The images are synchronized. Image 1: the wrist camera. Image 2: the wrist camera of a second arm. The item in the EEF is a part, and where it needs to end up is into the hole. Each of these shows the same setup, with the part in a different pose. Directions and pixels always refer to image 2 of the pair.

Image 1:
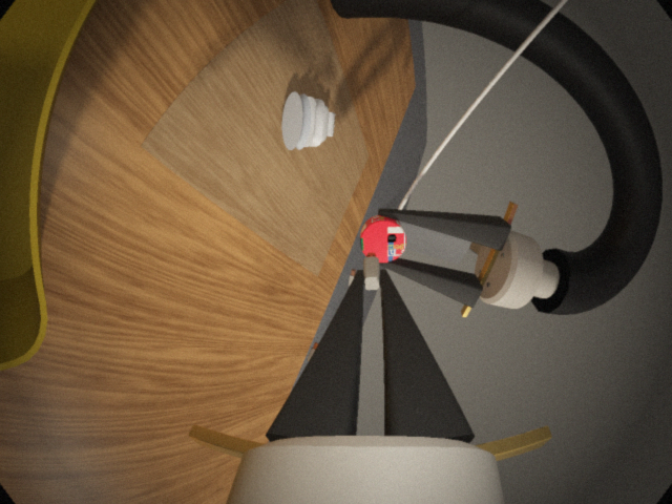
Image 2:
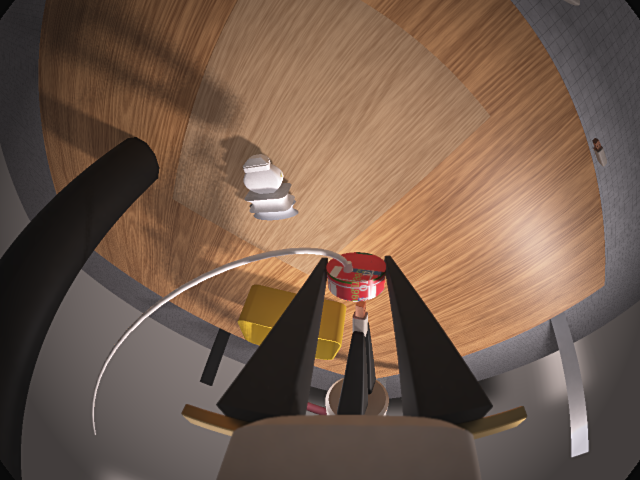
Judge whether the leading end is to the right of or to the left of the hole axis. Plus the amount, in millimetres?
9.0 mm right
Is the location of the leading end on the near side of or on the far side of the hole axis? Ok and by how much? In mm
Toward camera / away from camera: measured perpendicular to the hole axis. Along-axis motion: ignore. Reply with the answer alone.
16.8 mm to the far side
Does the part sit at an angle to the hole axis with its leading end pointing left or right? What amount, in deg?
0.0°
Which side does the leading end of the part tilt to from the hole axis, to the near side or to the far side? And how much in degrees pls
0.0°

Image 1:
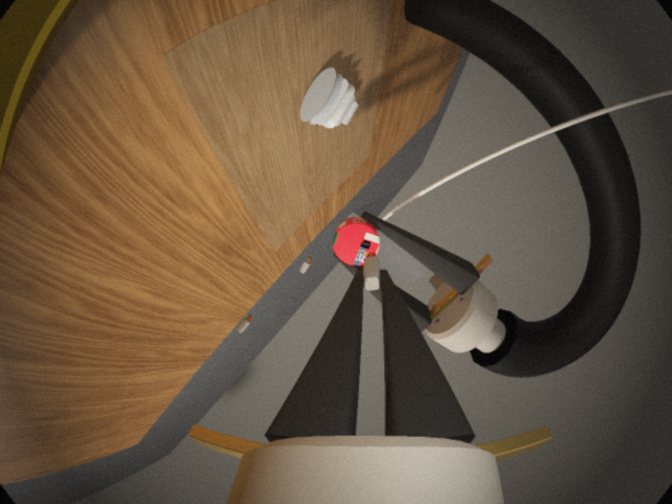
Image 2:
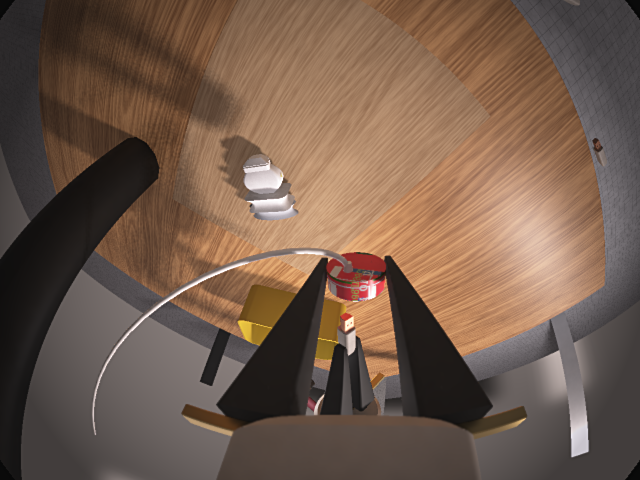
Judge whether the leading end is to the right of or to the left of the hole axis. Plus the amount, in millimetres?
2.4 mm left
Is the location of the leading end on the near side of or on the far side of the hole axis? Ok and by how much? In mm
4.1 mm to the near side
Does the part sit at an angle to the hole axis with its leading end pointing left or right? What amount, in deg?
0.7° left
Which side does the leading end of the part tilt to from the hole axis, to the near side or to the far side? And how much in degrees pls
0.1° to the far side

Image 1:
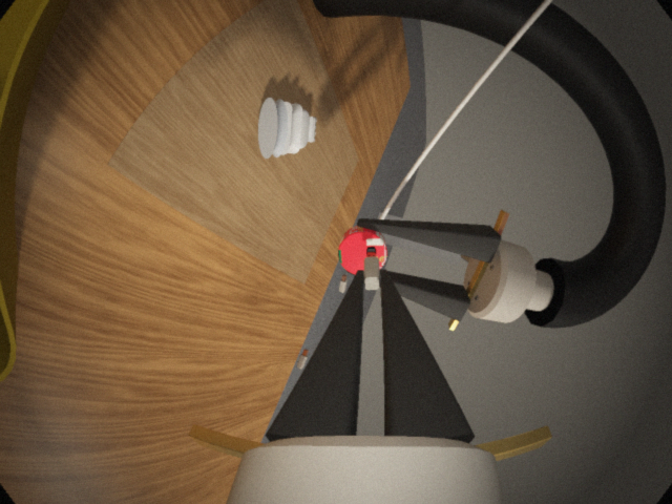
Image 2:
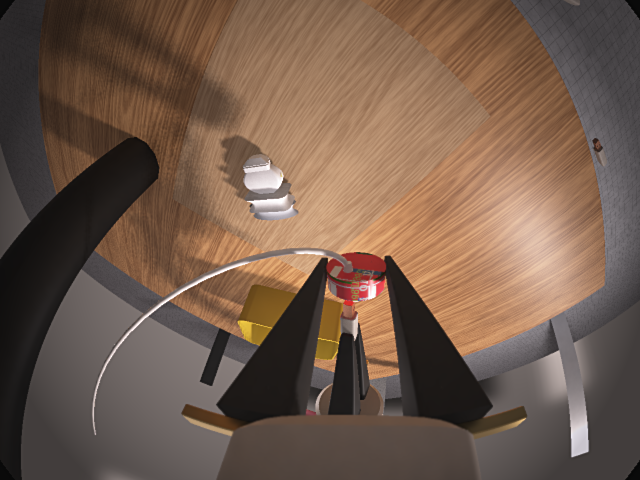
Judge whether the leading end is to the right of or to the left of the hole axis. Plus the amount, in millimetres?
0.0 mm
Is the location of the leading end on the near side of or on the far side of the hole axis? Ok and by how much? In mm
0.0 mm
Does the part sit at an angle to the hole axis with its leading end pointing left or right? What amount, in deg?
0.0°
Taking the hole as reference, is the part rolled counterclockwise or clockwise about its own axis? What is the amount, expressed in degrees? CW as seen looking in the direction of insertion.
0.0°
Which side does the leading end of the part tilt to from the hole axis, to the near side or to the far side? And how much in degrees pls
0.0°

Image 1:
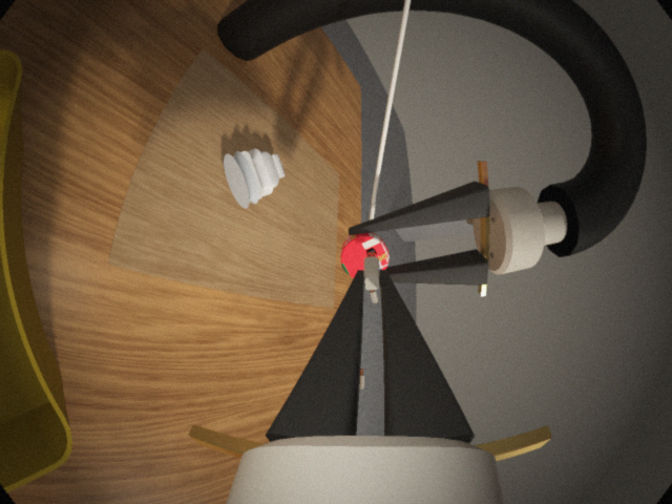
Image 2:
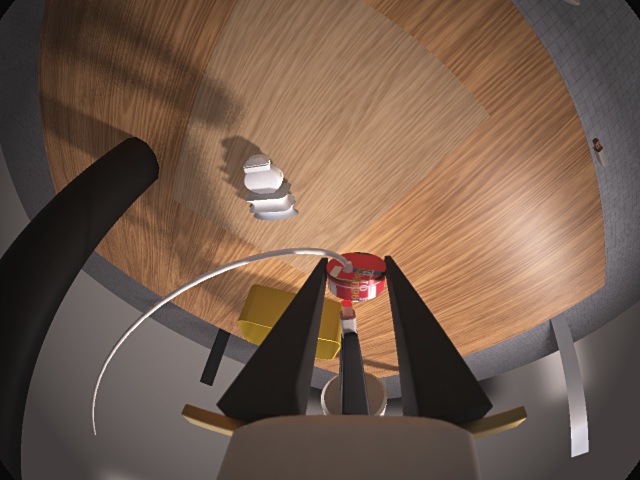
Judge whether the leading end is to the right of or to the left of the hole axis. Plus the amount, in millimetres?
1.6 mm left
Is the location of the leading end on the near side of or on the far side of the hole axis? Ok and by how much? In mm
0.6 mm to the far side
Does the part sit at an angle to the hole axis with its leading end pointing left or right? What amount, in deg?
2.5° left
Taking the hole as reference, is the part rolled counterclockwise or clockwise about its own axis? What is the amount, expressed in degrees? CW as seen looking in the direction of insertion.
22.6° clockwise
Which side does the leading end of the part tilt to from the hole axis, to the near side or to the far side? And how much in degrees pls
4.1° to the near side
